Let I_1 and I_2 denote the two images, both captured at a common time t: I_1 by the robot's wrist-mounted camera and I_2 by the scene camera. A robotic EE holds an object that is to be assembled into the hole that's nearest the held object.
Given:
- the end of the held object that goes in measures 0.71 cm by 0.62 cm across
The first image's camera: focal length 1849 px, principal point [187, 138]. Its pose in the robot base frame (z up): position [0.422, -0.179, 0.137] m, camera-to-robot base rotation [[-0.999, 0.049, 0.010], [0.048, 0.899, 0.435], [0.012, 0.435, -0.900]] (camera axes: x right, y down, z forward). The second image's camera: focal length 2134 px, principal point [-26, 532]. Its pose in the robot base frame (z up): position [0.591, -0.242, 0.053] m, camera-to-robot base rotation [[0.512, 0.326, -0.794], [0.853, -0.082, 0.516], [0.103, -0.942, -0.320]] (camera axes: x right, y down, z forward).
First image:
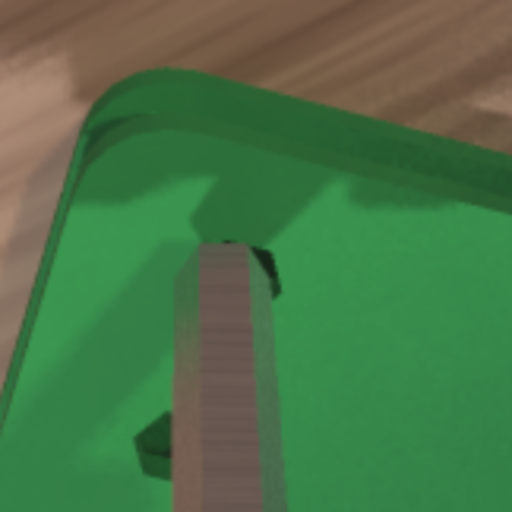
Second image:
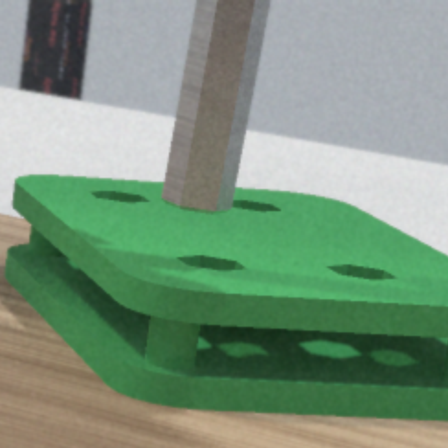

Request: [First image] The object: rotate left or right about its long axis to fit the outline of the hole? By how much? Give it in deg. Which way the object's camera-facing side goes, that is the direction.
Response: Right, 15°
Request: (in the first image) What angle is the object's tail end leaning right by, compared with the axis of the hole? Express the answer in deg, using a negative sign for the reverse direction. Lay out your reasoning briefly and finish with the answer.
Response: Tip at [221, 276]
20 mm back along its center line: [227, 443]
If it were straight, that would be at [230, 431]
The difference has a component of 4.1 px left
At about 15.46 px/mm, that's 4.1 / 15.46 = 0.3 mm
Its tail end leans asin(0.3 / 20) = 1° that way, so its tip points right
Answer: -1
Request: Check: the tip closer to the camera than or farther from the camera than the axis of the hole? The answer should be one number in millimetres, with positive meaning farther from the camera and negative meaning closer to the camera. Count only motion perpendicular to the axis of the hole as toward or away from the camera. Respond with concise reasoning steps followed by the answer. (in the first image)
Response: The first image: tip at [221, 276], hole at [236, 280]
The second image: tip at [195, 207], hole at [211, 263]
Let g be the gap along the axis, d the offset away from the first image's camera, and s the offset to the right in the first image
s ≈ -1.1 mm
In the first image it looks -0.4 mm out along the axis: 0.5 g + 0.86 d + 0.01 s = -0.4
In the second image it looks 5.2 mm out along the axis: 0.98 g + 0.12 d + 0.14 s = 5.2
Solving: g = 5.9 mm, d = -3.9 mm
Answer: -3.9
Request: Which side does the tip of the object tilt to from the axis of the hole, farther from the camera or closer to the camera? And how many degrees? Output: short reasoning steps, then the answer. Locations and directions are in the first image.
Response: If it were straight, the object would be seen about 30° from end-on
It's seen about 33° from end-on
Its tail end leans 33 - 30 = 3° farther from the camera, so its tip points closer to the camera
Answer: Closer, 3°
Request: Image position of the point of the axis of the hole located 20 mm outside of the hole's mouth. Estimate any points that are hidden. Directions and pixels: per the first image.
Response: [246, 428]
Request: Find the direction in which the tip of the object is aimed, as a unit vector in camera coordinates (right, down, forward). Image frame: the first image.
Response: [0.00, -0.48, 0.88]
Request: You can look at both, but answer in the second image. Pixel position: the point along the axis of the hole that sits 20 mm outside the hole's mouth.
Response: [239, 65]
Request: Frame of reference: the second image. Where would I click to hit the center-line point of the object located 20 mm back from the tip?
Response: [232, 5]
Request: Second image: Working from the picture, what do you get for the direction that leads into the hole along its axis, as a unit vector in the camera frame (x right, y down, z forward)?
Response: [-0.10, 0.94, 0.32]
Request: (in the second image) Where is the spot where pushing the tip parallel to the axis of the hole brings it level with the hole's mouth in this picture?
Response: [187, 266]
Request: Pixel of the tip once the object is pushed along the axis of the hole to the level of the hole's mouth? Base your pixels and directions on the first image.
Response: [219, 237]
